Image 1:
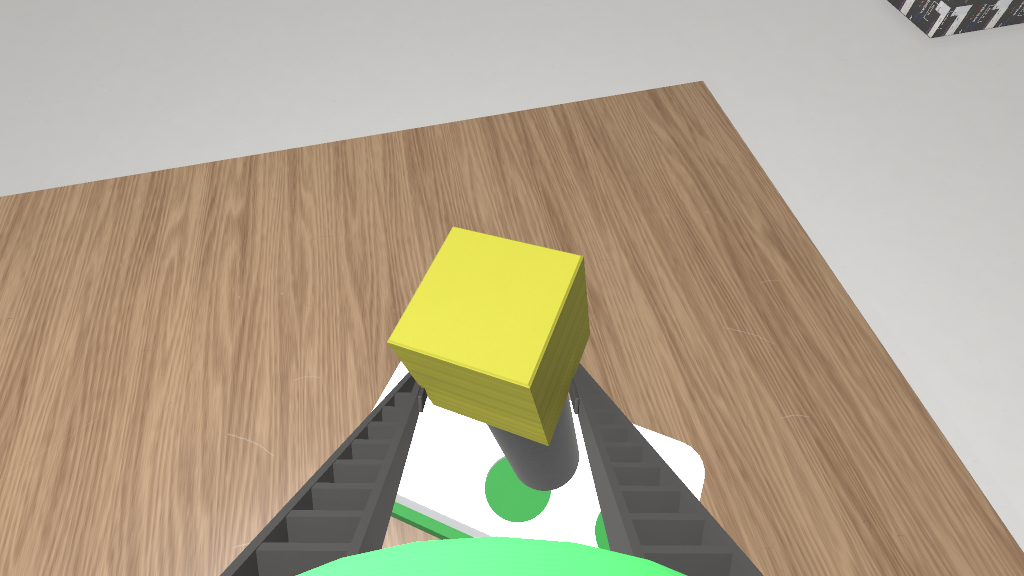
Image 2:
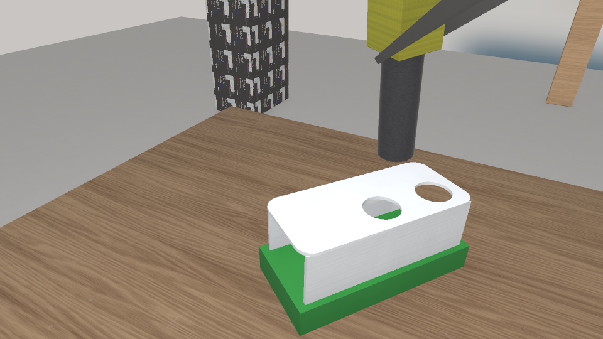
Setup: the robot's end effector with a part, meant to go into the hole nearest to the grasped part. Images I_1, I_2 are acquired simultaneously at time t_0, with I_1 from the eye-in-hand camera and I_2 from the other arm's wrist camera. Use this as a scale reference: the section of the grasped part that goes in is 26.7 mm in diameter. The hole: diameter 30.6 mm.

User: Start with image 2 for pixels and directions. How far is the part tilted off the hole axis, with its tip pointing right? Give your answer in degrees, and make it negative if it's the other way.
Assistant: 3

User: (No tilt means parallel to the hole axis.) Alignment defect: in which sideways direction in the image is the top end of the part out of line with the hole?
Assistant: Left

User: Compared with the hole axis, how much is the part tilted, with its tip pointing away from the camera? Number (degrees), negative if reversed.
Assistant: 7

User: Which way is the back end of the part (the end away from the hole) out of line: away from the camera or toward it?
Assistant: Toward it

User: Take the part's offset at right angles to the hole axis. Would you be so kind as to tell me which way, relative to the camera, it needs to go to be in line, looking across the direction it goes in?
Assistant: Toward the camera

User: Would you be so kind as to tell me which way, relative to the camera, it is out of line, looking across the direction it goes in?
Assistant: Away from the camera
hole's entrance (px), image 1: [517, 486]
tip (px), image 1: [544, 455]
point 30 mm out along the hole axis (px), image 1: [516, 468]
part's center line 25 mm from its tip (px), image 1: [537, 434]
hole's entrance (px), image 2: [381, 207]
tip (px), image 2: [395, 151]
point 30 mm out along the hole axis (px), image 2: [386, 174]
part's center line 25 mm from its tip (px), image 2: [397, 122]
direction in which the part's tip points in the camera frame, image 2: [0.07, 0.81, 0.59]
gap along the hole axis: 44.4 mm
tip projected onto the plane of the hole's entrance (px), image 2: [387, 201]
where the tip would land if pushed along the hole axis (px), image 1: [542, 484]

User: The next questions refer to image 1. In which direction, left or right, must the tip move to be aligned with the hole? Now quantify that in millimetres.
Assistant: 11.1 mm left

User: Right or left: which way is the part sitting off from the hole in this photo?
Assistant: right

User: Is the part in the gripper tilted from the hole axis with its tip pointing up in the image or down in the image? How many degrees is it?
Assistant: 0°
